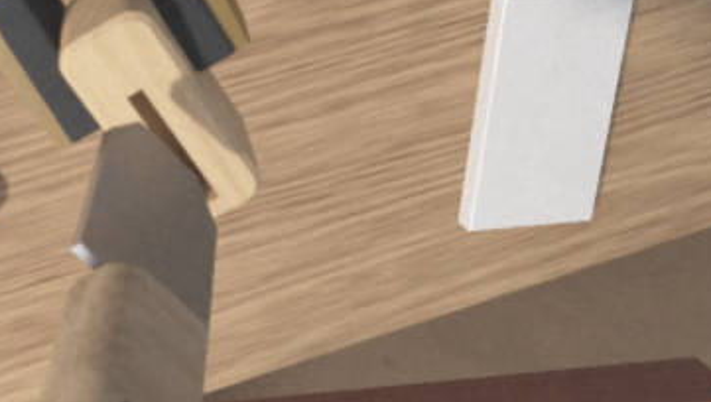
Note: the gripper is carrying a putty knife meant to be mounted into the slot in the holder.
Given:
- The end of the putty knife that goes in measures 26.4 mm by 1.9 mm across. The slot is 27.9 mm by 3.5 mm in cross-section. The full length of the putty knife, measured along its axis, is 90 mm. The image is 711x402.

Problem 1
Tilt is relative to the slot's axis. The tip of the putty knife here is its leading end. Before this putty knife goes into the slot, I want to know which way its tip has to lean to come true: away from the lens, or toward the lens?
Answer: Away from the lens
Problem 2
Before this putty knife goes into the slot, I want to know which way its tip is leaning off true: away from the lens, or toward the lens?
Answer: Toward the lens
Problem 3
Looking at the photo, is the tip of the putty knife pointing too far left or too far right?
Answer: It's pointing too far right.
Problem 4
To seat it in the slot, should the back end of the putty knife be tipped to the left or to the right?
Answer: right
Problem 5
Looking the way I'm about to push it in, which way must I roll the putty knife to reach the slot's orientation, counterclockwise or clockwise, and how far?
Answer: Clockwise, 11°.
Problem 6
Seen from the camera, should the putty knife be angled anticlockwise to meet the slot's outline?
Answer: No
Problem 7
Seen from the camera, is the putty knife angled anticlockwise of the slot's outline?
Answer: Yes
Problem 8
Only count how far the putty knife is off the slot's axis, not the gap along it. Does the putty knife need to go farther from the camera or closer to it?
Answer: Farther from the camera, by 5.5 mm.
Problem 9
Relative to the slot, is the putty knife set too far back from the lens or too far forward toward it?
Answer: Too far forward toward the lens, 5.5 mm.
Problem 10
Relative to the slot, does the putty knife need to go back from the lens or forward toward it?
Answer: Back from the lens, 5.5 mm.
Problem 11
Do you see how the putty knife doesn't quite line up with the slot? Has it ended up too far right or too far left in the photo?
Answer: It's ended up too far left.
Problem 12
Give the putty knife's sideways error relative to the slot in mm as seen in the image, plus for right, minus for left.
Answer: -1.3 mm
